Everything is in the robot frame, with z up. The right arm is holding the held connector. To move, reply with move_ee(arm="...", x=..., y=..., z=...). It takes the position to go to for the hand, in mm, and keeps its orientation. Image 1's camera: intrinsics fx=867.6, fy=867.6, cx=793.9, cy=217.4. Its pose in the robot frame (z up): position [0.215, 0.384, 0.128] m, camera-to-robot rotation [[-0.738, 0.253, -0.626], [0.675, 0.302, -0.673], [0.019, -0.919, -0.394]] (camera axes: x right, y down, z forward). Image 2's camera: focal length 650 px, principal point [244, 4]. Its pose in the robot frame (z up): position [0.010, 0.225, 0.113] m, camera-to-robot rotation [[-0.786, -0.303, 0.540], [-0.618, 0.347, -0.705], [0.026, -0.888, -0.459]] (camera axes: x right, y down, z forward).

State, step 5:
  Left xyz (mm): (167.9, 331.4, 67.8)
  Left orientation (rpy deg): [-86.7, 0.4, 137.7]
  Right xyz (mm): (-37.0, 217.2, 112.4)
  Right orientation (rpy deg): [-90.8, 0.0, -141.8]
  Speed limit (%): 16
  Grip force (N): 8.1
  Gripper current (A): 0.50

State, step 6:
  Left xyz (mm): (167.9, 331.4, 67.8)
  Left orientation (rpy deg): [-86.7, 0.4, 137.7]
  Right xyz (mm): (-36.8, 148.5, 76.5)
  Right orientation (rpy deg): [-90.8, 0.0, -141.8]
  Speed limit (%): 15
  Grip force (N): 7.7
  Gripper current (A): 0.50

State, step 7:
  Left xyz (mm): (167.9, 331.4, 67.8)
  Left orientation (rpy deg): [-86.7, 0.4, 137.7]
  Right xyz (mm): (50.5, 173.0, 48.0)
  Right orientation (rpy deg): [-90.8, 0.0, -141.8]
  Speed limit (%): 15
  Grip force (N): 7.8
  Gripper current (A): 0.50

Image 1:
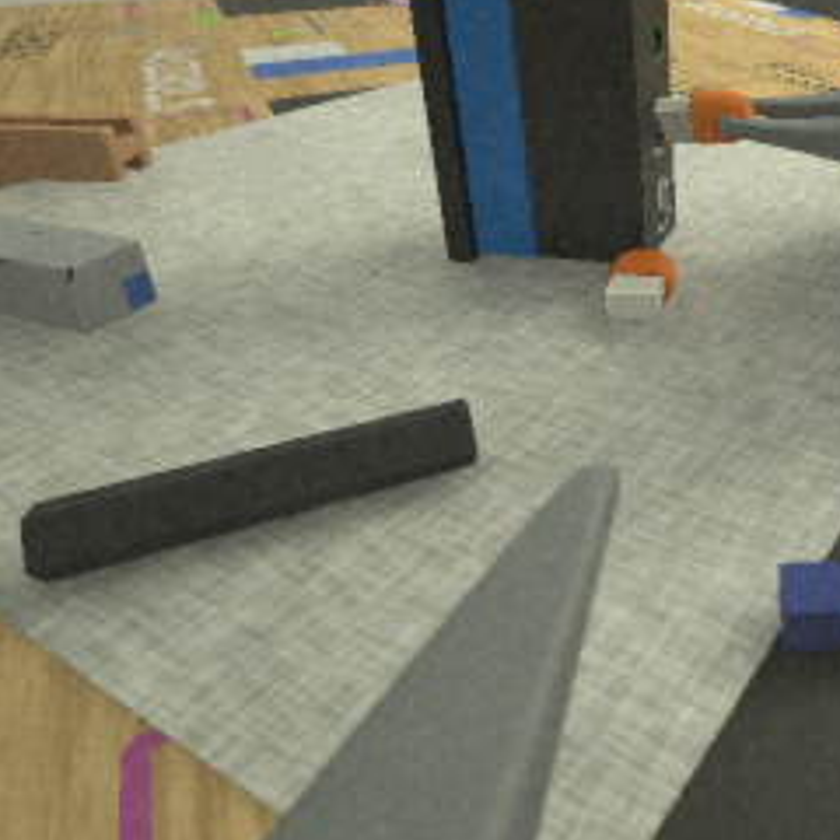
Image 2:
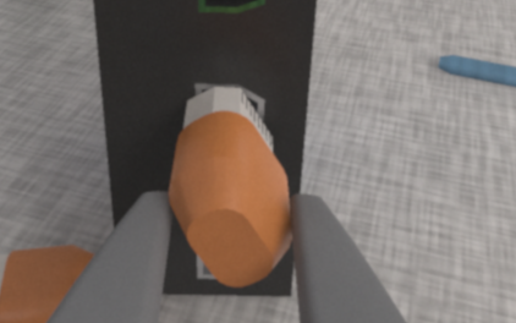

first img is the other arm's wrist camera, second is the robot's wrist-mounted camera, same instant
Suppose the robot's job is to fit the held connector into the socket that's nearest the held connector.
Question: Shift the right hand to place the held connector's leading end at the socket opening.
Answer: move_ee(arm="right", x=51.5, y=172.8, z=46.2)
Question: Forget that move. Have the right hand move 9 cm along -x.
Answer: move_ee(arm="right", x=-39.5, y=173.0, z=48.0)
